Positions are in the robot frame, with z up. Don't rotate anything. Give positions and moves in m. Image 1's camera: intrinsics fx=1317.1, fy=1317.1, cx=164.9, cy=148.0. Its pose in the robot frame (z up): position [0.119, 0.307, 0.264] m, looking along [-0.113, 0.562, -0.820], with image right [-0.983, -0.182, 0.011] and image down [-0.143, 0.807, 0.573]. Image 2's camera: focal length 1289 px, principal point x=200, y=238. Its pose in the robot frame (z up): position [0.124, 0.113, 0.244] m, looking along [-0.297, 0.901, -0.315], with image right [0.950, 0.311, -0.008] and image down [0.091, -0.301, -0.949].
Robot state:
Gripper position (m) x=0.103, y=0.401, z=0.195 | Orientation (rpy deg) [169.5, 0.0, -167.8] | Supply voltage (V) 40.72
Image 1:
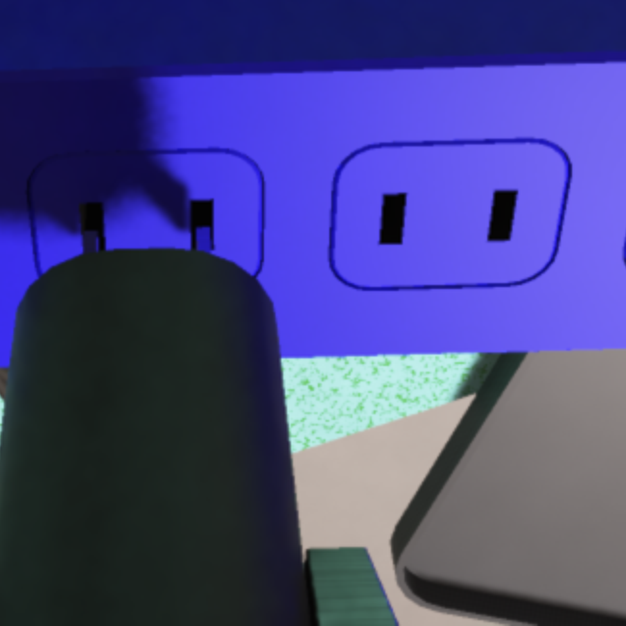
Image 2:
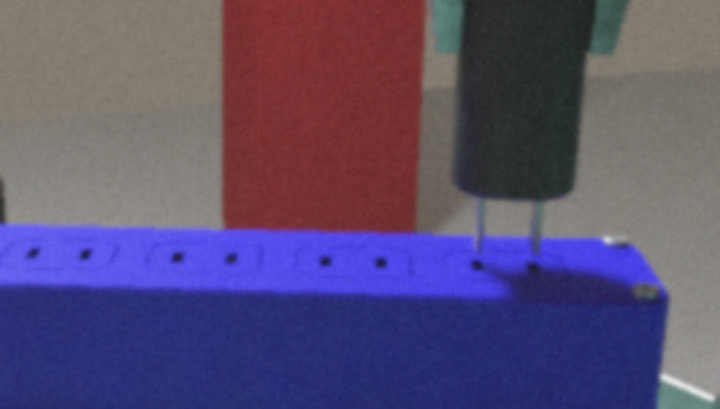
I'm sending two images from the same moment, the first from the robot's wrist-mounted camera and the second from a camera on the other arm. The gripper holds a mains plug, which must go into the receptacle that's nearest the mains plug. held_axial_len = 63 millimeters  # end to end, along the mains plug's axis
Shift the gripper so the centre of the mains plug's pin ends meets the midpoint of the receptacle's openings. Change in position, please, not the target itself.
x=0.000, y=0.000, z=-0.003
